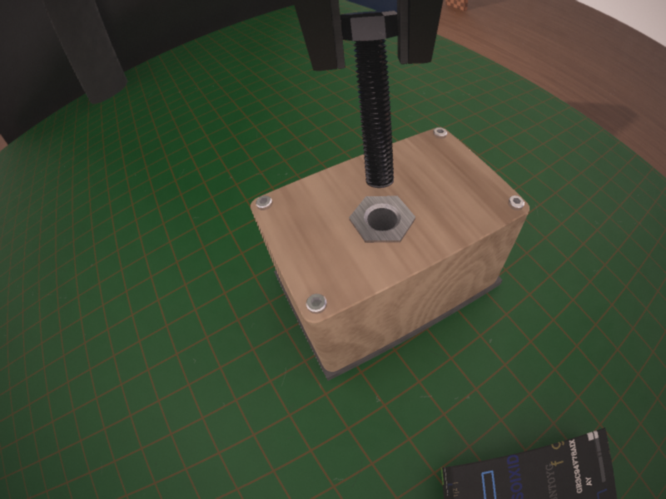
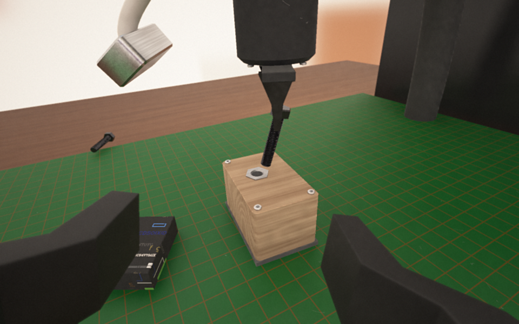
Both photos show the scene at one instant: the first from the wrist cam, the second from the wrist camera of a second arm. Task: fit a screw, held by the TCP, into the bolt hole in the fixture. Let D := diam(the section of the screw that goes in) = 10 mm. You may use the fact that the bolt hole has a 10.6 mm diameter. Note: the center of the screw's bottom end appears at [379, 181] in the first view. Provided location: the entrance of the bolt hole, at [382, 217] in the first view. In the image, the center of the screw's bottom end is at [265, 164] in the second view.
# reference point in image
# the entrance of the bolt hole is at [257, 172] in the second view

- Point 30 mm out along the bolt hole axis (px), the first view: [382, 149]
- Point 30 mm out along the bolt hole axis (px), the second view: [255, 144]
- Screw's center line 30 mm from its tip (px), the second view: [273, 135]
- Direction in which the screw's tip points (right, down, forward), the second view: [-0.22, 0.85, 0.47]
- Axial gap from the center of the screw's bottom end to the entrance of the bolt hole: 9.2 mm
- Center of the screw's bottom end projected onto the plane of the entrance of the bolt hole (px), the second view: [265, 172]
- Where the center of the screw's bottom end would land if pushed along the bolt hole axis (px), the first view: [380, 199]
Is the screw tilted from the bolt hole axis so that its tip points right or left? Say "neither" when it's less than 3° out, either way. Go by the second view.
Left
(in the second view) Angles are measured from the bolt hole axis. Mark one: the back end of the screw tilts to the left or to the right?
right
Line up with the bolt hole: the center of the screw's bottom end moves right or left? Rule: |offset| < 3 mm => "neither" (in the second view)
Left
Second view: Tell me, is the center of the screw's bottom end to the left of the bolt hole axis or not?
No
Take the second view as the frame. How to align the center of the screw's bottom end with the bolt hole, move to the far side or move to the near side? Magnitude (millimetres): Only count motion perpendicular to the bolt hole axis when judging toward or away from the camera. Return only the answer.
Far side, 0.6 mm
